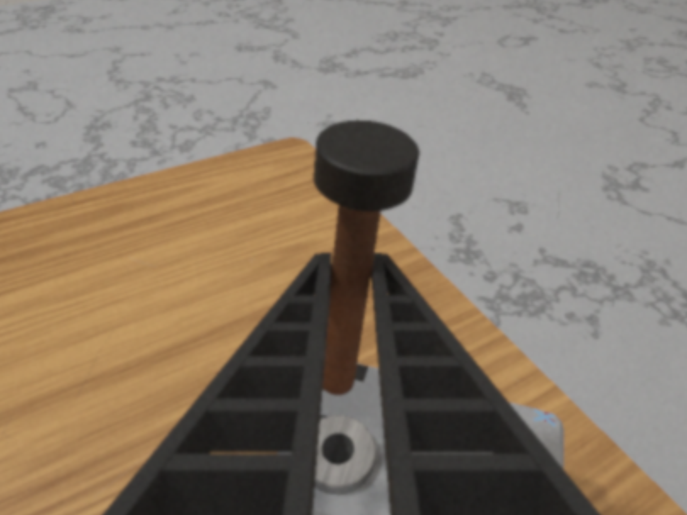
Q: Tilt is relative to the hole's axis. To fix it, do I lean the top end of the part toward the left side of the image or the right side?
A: Left side
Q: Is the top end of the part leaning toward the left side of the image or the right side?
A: Right side
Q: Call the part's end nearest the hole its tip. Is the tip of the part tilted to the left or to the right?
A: The tip is tilted to the left.
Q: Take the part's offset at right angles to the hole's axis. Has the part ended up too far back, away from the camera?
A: Yes
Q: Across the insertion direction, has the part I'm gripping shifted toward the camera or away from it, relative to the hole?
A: It has shifted away from the camera.
